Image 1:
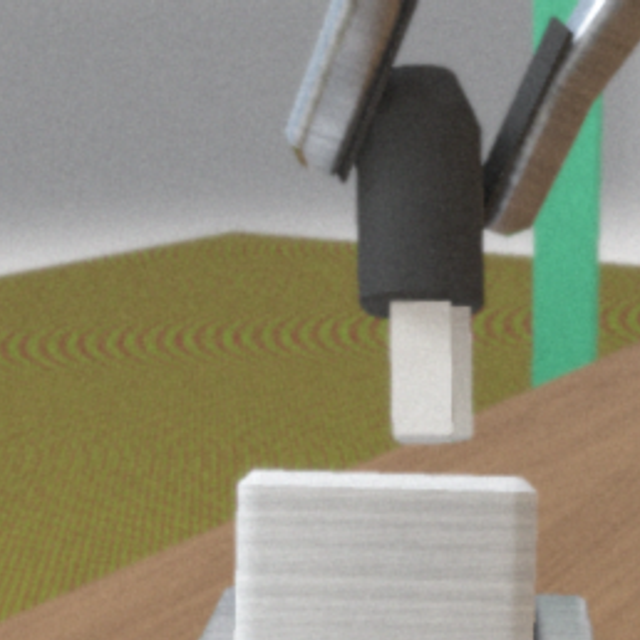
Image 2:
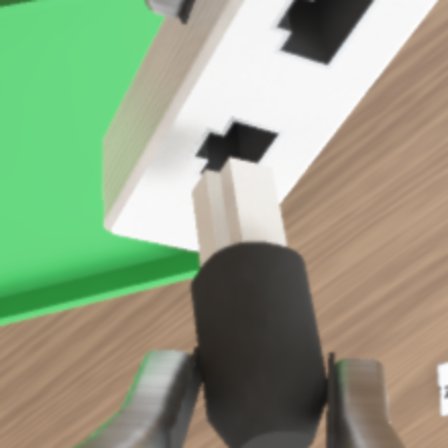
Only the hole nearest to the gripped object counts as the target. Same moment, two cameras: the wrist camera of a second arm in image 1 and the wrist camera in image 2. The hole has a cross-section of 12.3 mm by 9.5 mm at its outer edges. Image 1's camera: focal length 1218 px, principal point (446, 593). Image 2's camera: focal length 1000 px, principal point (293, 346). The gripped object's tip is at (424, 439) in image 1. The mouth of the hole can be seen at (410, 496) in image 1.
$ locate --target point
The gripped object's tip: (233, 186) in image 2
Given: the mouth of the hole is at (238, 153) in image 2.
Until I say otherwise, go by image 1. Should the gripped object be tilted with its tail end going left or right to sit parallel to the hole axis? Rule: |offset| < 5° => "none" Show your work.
Tip at (424, 439)
30 mm back along its center line: (419, 177)
If it were straight, that would be at (431, 178)
The difference has a component of 12.2 px left
At about 8.73 px/mm, that's 12.2 / 8.73 = 1.4 mm
Its tail end leans asin(1.4 / 30) = 3° that way, so its tip points right
Answer: none
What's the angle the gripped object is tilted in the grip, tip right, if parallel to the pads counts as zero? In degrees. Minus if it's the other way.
12
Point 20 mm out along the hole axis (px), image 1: (415, 323)
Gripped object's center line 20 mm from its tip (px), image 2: (251, 305)
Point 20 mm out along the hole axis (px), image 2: (250, 266)
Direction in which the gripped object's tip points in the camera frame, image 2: [-0.15, -0.86, 0.48]
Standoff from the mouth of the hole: 6.6 mm
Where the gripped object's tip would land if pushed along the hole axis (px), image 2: (229, 151)
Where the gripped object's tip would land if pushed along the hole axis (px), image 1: (423, 496)
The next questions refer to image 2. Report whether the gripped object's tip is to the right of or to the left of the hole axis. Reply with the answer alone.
Left
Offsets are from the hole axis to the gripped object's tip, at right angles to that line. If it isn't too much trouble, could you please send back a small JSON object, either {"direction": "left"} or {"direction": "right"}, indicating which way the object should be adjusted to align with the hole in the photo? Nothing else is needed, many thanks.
{"direction": "right"}
